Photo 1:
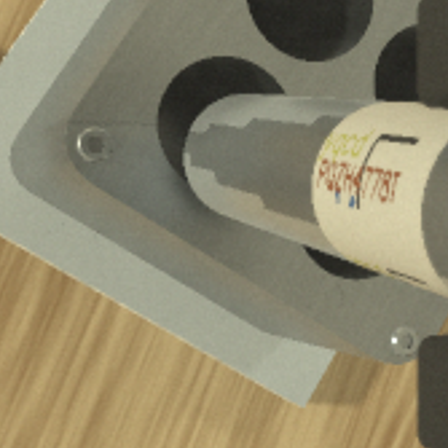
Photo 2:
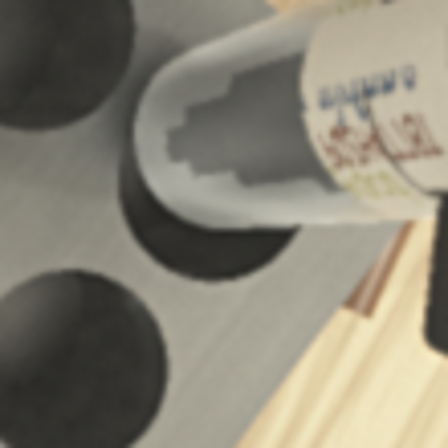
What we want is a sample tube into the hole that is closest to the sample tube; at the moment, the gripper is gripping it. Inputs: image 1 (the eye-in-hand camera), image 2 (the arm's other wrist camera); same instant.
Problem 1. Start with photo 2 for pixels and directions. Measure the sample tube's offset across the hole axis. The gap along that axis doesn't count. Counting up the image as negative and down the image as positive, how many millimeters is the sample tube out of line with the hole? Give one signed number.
-5.3 mm
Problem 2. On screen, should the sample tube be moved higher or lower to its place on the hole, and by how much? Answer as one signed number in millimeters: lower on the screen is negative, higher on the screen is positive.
-5.3 mm
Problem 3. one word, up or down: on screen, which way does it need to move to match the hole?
down
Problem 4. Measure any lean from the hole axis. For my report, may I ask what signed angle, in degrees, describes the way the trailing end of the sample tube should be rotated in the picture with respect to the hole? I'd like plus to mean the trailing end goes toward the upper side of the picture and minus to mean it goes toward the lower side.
-6°
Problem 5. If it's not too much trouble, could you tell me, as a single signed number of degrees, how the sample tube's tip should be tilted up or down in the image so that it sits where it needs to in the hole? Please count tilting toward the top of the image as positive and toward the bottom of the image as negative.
+6°
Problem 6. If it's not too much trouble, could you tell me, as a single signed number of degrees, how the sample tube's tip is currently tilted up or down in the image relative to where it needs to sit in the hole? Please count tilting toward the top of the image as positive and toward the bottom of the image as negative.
-6°
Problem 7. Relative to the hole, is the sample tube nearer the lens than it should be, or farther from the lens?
Nearer
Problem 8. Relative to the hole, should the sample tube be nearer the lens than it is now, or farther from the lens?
Farther
